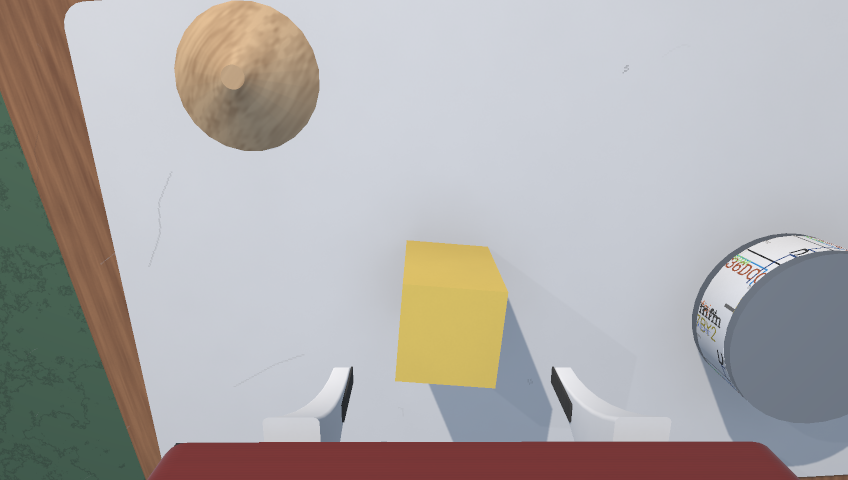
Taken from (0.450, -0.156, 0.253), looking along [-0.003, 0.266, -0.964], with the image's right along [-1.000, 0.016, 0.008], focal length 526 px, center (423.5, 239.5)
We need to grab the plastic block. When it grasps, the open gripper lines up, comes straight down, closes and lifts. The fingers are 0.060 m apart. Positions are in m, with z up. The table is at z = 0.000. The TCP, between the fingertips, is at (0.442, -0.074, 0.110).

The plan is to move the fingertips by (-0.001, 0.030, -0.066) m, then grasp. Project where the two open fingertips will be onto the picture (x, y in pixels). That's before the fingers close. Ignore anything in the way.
(376, 358) and (513, 358)

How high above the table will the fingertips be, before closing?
0.045 m

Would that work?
Yes

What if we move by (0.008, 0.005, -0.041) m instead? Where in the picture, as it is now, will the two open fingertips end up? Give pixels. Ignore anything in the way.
(346, 330) and (504, 330)

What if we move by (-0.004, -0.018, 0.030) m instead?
(349, 373) and (600, 372)
